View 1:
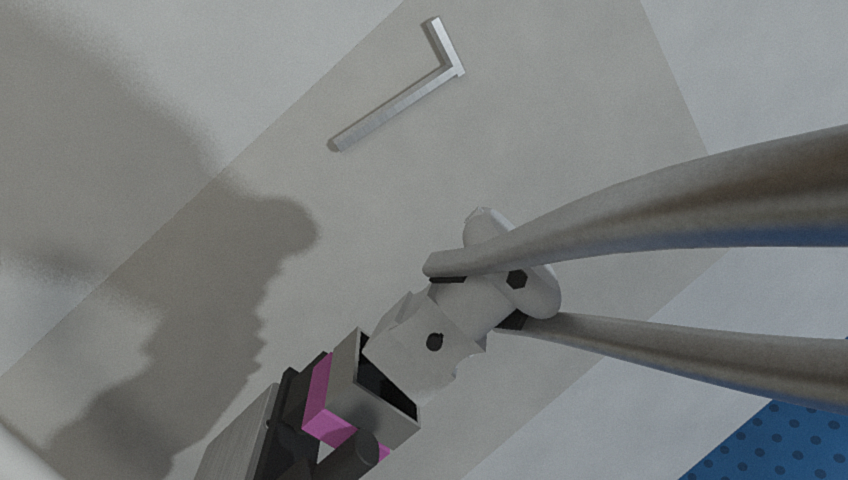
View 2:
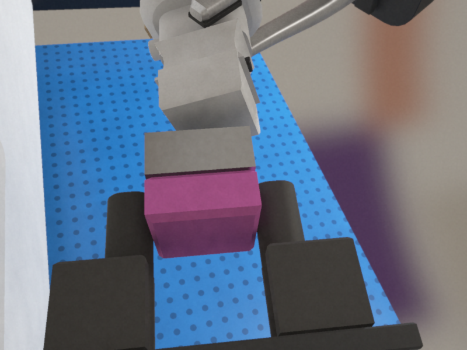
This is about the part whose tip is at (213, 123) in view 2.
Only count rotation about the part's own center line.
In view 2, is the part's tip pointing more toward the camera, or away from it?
Toward
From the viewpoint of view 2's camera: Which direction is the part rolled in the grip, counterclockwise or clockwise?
Counterclockwise
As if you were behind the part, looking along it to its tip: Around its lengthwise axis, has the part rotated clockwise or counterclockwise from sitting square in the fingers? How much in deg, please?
Clockwise, 17.0°
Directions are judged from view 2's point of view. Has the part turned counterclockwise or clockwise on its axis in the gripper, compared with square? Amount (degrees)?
Counterclockwise, 17.0°
